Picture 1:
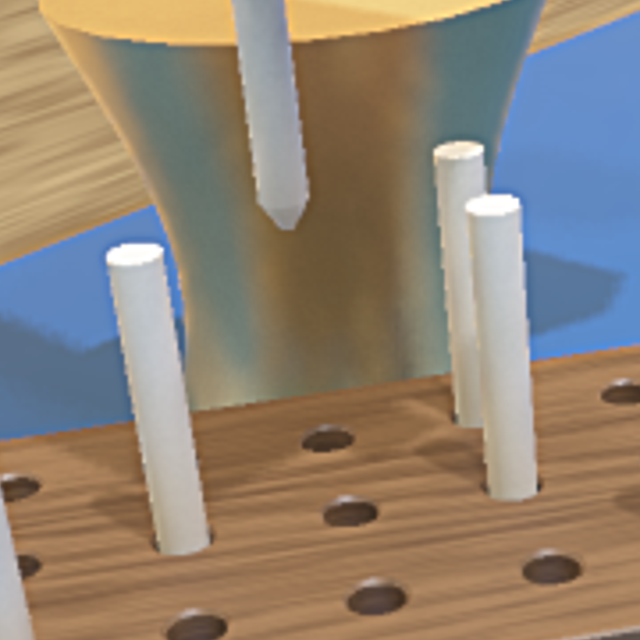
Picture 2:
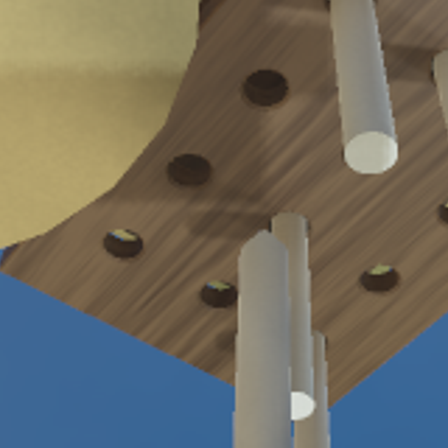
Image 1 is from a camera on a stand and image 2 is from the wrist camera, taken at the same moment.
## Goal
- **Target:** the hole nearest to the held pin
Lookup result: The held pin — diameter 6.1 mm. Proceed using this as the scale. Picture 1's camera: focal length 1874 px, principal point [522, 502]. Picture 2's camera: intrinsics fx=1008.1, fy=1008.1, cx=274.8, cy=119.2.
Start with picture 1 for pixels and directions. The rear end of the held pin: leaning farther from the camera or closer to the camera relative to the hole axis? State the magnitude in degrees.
0 deg
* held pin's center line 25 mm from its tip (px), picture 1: [261, 26]
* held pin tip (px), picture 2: [264, 235]
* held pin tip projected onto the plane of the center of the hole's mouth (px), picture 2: [265, 102]
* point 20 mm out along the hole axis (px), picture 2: [264, 171]
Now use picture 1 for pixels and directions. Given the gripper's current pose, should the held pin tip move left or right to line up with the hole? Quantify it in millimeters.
right, 2 mm
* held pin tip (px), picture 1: [287, 227]
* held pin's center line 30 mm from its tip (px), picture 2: [262, 426]
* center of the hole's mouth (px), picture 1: [327, 438]
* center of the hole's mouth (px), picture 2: [265, 90]
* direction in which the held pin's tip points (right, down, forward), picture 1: [0.06, 0.87, 0.49]
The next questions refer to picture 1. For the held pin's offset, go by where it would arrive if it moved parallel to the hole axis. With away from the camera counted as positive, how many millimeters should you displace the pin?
1 mm
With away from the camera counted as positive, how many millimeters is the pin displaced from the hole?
-1 mm
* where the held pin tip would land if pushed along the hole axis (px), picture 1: [315, 444]
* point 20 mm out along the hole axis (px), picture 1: [310, 298]
